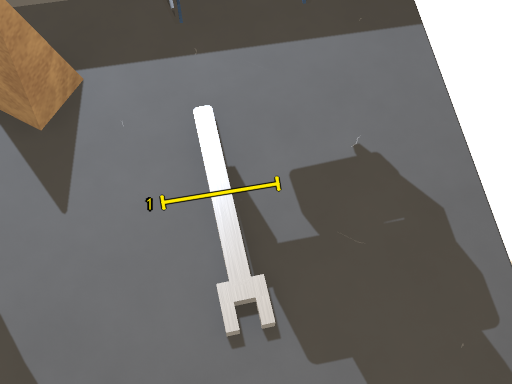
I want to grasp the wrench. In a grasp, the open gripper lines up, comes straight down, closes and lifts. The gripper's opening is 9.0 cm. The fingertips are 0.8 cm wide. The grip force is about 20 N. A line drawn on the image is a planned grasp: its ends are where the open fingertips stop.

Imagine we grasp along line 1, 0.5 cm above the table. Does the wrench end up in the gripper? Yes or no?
Yes
